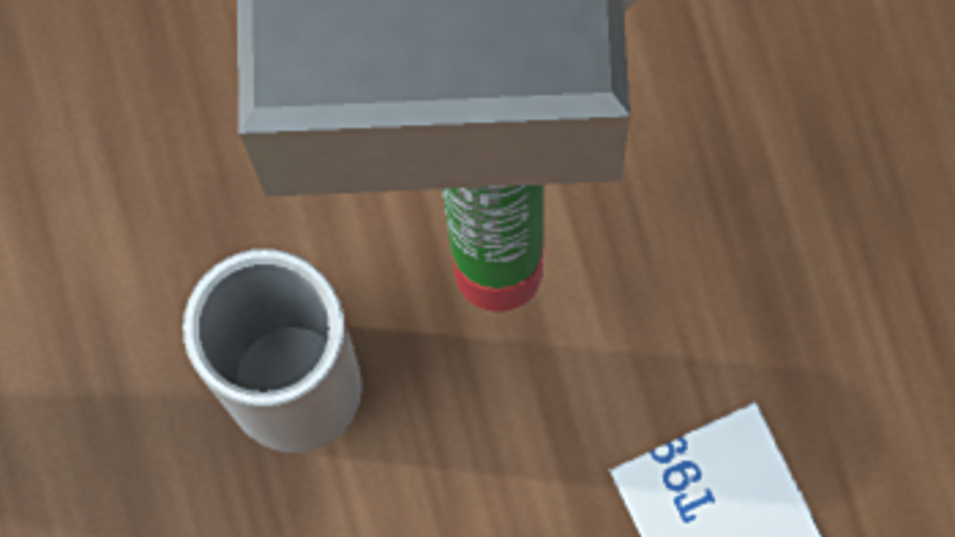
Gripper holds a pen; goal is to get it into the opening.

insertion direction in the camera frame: [-0.04, 0.12, 0.99]

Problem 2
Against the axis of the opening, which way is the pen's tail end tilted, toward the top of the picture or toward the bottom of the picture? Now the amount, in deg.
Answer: 4° up
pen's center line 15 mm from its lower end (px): [496, 231]

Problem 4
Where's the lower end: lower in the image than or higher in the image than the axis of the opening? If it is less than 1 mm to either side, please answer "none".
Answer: higher

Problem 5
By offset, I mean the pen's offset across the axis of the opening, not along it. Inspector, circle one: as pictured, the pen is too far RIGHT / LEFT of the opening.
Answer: Right
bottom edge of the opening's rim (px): [262, 391]
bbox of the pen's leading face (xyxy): [463, 237, 534, 306]
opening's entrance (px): [263, 326]
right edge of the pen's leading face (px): [535, 271]
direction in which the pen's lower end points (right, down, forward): [0.01, 0.19, 0.98]
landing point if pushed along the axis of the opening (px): [494, 310]

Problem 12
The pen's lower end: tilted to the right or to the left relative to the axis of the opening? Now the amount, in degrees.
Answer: 3° right

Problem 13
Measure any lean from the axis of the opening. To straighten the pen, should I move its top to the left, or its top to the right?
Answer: Top to the right
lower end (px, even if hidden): [499, 271]
